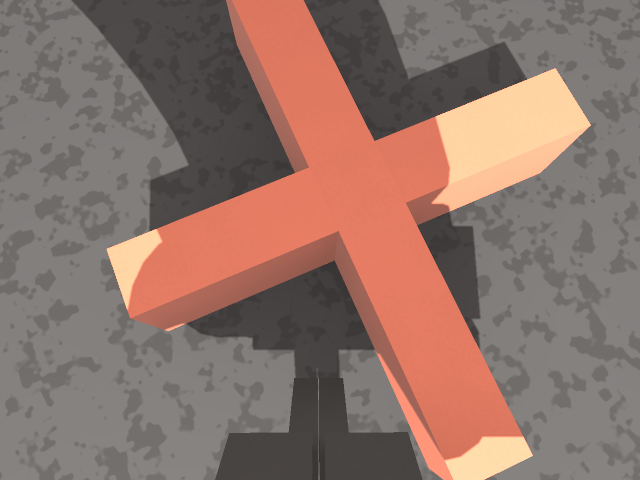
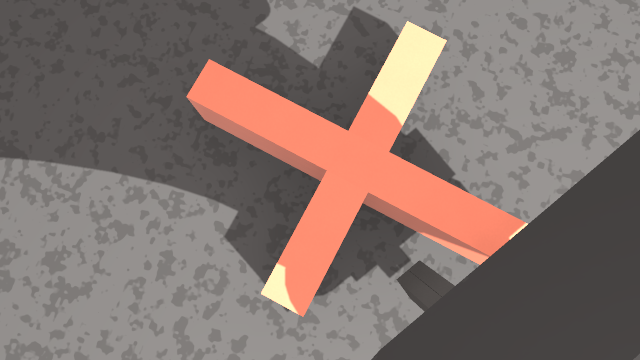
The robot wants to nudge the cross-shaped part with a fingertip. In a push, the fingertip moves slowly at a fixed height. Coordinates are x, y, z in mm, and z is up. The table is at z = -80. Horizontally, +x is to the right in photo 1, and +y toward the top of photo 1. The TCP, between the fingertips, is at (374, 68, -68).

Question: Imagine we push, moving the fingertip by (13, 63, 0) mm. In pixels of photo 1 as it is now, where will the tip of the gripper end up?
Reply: (363, 165)

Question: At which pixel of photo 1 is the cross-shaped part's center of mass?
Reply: (352, 205)

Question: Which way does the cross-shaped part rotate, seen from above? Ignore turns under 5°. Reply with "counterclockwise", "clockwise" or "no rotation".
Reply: no rotation
